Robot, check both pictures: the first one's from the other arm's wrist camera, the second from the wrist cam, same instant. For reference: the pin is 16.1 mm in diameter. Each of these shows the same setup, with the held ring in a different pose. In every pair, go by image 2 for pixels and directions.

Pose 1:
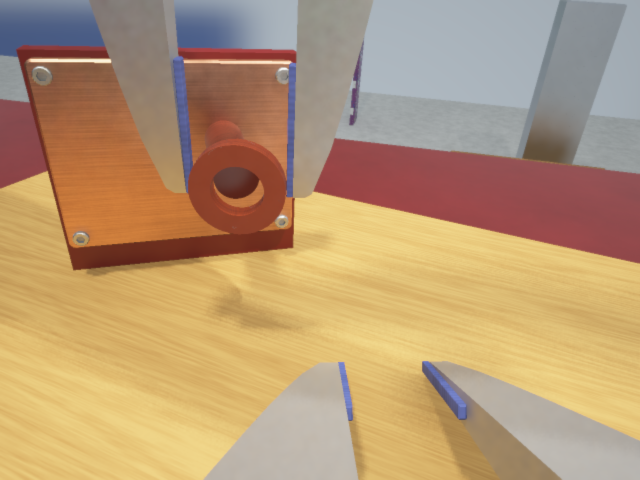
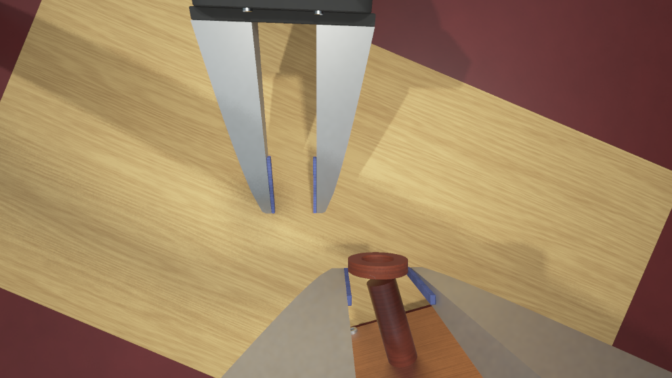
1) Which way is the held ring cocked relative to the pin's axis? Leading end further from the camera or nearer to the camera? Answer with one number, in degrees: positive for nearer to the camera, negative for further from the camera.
1.3

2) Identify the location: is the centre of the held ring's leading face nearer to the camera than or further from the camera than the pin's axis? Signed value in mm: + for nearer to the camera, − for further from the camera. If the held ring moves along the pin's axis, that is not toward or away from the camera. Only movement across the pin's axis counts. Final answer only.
0.0

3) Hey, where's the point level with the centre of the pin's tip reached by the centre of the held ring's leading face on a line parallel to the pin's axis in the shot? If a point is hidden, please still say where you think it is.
(380, 280)

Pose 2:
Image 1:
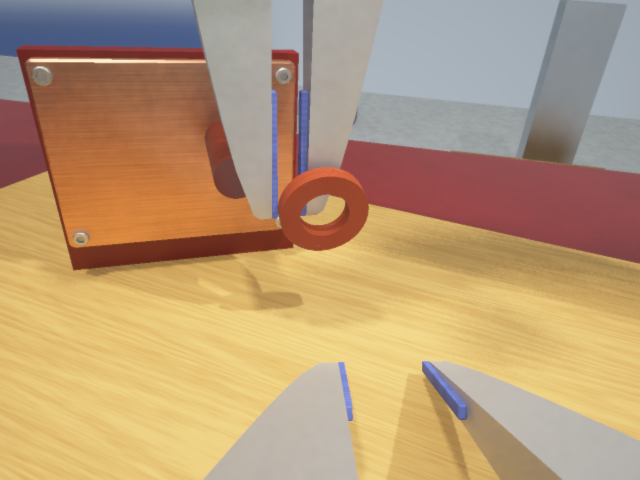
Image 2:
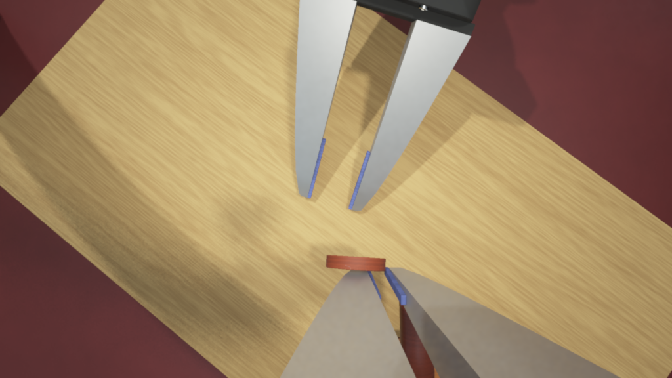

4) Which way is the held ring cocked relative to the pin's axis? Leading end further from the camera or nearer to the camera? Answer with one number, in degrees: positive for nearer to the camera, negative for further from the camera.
8.5

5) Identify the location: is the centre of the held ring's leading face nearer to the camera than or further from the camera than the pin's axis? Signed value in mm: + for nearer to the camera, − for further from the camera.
-5.0

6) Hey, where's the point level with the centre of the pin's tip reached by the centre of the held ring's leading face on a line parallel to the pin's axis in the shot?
(355, 283)

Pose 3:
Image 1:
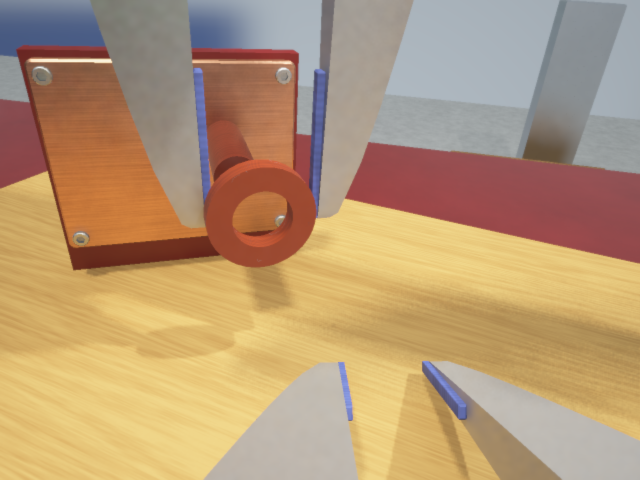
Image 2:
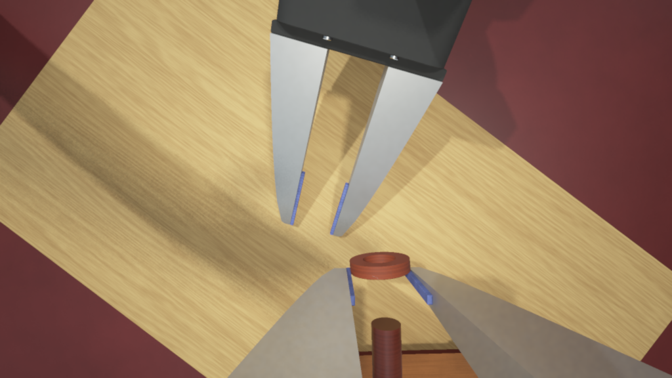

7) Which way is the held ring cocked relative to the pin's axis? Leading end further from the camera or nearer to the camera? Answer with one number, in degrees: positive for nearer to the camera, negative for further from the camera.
-0.5

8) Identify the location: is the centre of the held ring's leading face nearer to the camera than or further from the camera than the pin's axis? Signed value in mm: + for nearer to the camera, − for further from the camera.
2.1

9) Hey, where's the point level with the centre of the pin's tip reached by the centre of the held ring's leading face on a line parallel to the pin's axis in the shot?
(381, 325)

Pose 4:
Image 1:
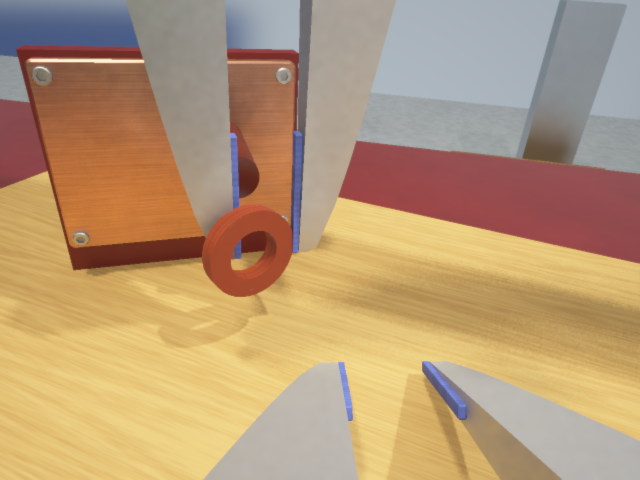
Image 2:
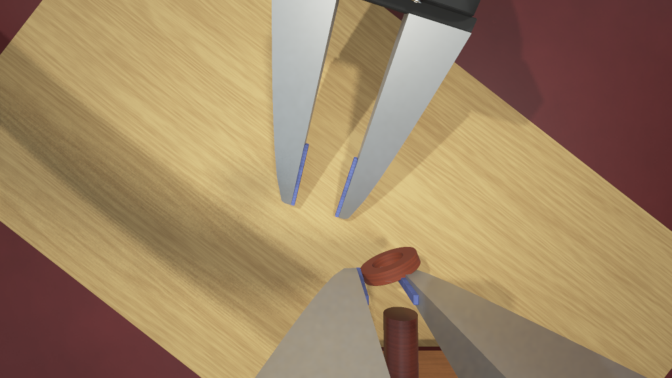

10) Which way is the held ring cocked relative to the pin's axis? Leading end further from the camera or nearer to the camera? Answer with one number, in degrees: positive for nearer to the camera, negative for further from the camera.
-6.2

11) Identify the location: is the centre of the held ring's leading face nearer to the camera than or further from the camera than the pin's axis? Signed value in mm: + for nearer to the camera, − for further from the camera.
-19.3

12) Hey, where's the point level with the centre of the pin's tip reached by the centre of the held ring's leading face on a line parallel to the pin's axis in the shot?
(392, 298)
